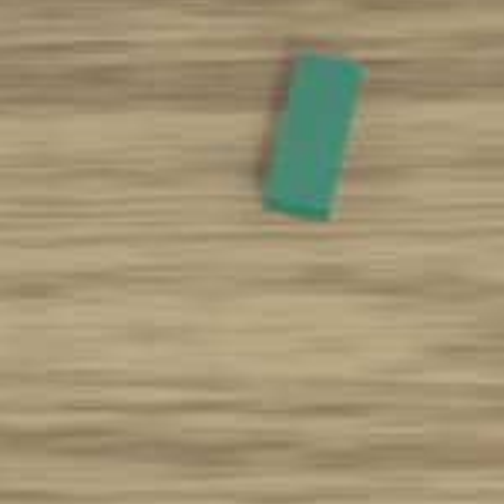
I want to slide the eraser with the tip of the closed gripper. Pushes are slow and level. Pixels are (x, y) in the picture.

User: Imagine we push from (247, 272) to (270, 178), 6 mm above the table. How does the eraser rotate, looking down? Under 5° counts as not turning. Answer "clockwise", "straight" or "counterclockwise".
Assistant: clockwise
